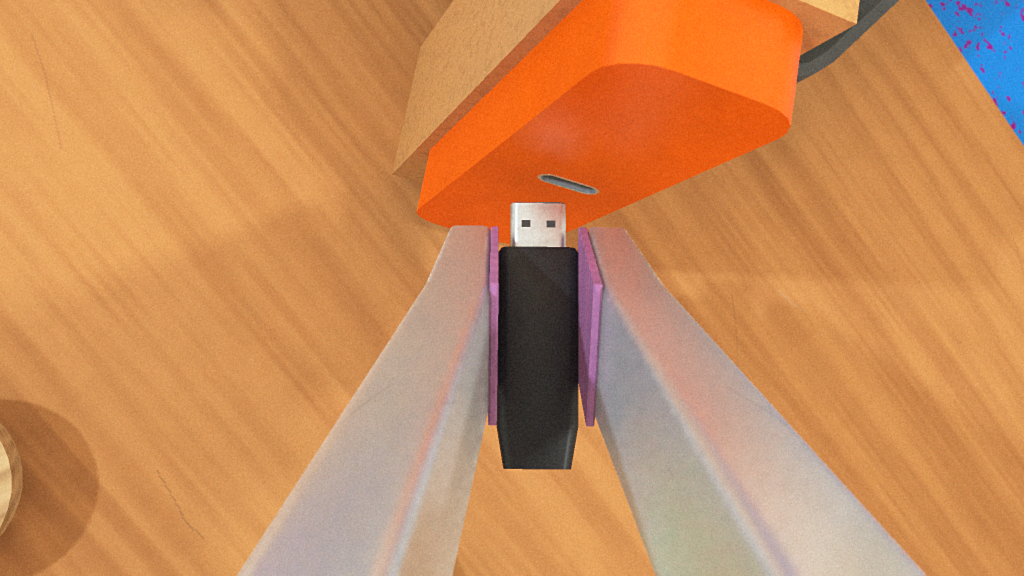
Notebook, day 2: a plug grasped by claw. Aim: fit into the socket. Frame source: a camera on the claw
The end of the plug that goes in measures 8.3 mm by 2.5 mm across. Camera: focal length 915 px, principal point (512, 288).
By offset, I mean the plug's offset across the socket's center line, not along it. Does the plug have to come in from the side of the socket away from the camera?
No

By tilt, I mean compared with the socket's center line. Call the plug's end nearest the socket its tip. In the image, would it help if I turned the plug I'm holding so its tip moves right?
Yes

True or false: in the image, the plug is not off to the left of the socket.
False

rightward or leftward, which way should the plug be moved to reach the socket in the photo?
rightward

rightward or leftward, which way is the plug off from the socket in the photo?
leftward

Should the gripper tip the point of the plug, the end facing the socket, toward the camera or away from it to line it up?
Away from it

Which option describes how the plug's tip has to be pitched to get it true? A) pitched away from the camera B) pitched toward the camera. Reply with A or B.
A
